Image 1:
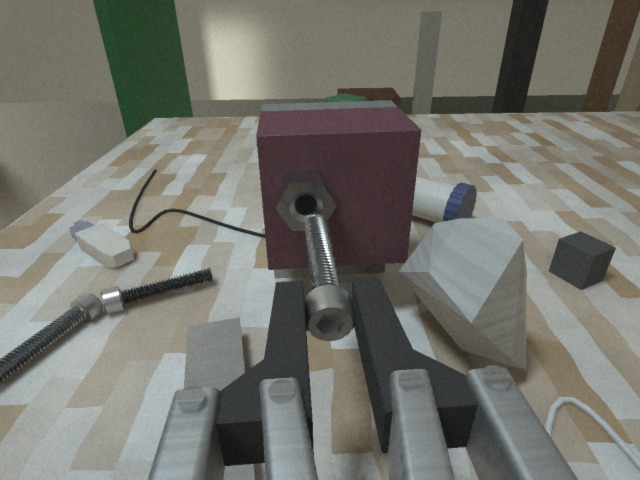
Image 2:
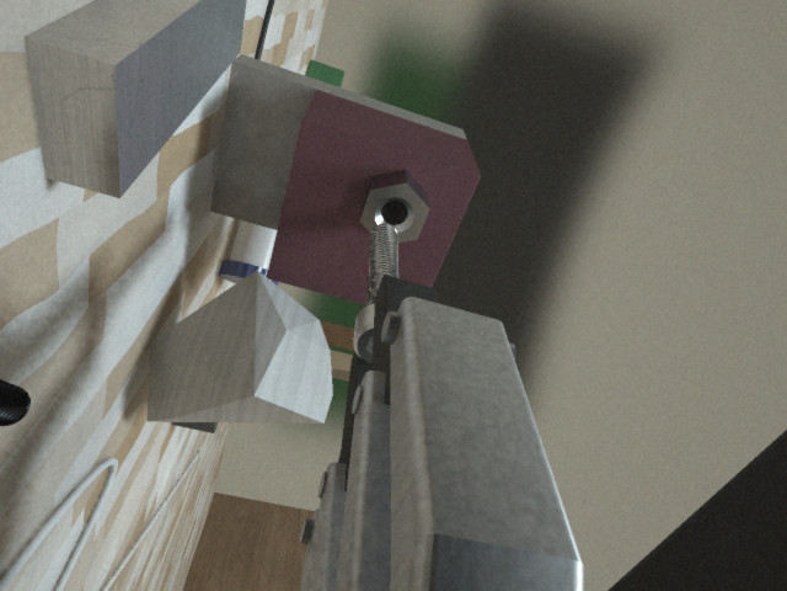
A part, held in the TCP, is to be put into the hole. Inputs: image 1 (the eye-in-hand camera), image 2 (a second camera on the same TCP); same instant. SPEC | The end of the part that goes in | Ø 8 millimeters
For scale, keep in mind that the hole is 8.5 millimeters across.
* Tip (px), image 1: (315, 223)
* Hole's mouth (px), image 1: (306, 207)
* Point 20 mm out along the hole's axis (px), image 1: (309, 234)
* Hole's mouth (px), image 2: (394, 215)
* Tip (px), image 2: (384, 234)
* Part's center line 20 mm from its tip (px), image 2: (383, 269)
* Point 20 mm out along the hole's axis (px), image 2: (395, 246)
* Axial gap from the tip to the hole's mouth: 8.9 mm
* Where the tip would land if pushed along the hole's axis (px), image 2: (384, 221)
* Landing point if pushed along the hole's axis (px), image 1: (314, 212)
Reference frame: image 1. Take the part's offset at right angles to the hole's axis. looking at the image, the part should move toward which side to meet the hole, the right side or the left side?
the left side
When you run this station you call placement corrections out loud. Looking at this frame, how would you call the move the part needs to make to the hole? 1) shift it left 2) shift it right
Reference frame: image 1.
1
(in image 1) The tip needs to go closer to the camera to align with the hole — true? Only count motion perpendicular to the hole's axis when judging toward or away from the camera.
Yes
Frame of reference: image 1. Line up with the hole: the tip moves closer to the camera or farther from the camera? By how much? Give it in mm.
Closer, 2.5 mm
